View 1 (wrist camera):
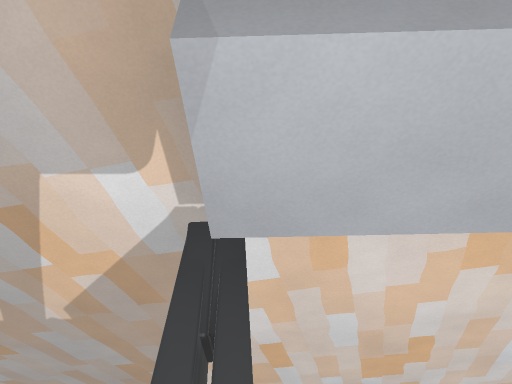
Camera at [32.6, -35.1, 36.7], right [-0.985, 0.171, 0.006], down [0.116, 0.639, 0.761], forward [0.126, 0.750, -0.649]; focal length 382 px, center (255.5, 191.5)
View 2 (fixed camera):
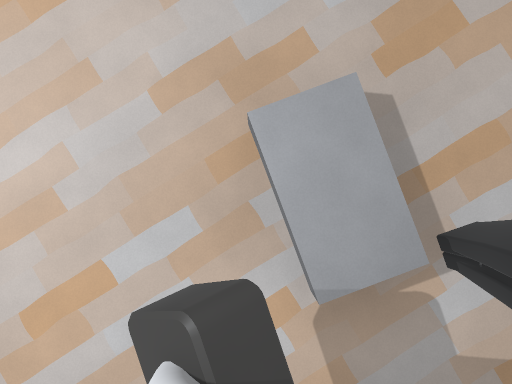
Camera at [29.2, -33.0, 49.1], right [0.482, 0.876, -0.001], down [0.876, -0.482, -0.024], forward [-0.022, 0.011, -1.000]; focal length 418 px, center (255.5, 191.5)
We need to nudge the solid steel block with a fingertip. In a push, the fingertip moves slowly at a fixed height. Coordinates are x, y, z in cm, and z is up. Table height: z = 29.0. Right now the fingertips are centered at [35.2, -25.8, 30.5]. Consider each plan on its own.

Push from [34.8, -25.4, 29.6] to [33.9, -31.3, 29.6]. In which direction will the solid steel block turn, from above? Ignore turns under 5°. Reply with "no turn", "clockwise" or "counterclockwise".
clockwise

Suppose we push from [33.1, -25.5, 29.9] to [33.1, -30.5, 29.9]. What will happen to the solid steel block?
It slides, and turns clockwise by about 40° (seen from above).

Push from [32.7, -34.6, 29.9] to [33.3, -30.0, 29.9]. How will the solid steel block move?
It slides, and turns counterclockwise by about 35° (seen from above).

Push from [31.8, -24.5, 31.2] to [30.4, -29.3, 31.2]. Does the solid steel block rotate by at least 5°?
No

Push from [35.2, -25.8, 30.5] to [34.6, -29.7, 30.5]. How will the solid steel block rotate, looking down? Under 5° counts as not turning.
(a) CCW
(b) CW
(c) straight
b

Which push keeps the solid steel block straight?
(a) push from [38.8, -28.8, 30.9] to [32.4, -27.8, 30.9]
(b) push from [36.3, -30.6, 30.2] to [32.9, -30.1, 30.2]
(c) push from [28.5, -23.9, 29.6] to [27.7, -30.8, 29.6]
(b)

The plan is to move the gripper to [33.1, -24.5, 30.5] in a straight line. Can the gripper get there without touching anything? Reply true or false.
true

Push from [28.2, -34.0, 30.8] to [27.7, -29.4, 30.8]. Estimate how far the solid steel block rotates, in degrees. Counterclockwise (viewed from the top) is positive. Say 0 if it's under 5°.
-35

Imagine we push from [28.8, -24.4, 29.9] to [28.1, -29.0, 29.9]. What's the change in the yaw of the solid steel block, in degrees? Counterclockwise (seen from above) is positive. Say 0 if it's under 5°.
29
